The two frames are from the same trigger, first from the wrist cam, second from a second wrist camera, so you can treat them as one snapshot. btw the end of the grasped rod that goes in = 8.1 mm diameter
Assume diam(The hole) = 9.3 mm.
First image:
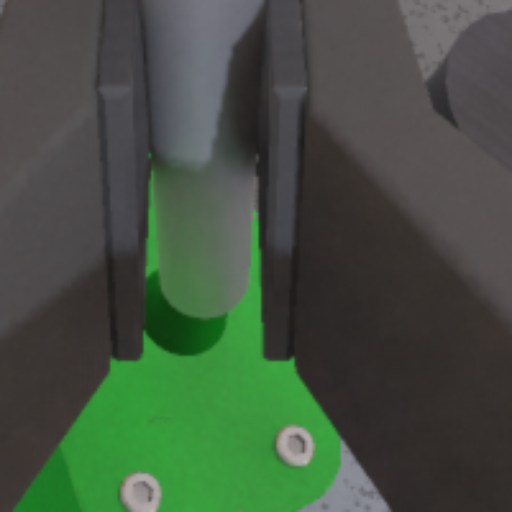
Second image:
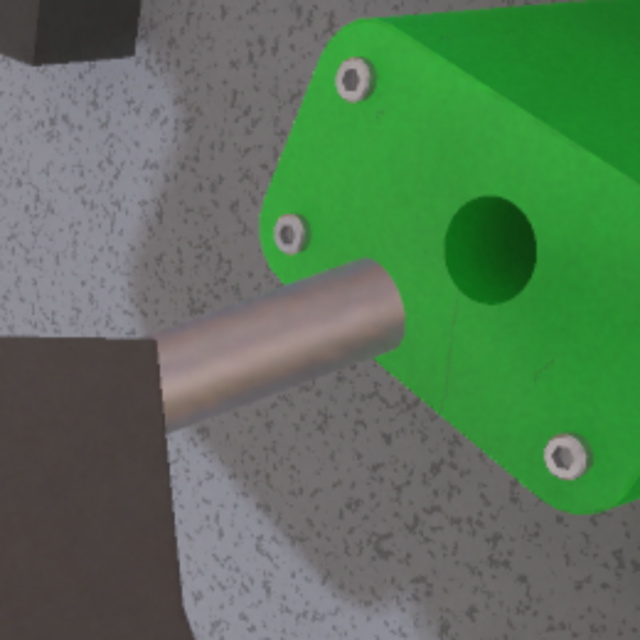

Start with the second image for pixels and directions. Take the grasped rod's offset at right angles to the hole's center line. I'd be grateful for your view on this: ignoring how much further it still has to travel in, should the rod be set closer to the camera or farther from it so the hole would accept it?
closer

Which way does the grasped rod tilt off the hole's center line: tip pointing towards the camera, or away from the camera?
towards

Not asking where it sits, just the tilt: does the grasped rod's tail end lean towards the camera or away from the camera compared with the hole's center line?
away
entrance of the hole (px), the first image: x=182, y=309
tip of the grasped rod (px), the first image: x=204, y=275
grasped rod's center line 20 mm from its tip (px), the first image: x=203, y=177
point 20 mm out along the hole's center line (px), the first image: x=257, y=234
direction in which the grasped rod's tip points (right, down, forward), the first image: [0.00, 0.49, 0.87]
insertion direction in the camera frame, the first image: [-0.34, 0.44, 0.83]
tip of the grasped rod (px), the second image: x=375, y=304
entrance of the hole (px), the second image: x=489, y=250
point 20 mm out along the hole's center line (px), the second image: x=323, y=283
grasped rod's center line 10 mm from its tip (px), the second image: x=268, y=343
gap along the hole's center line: 13.1 mm
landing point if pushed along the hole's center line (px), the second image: x=480, y=282
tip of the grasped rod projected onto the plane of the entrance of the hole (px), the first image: x=158, y=322
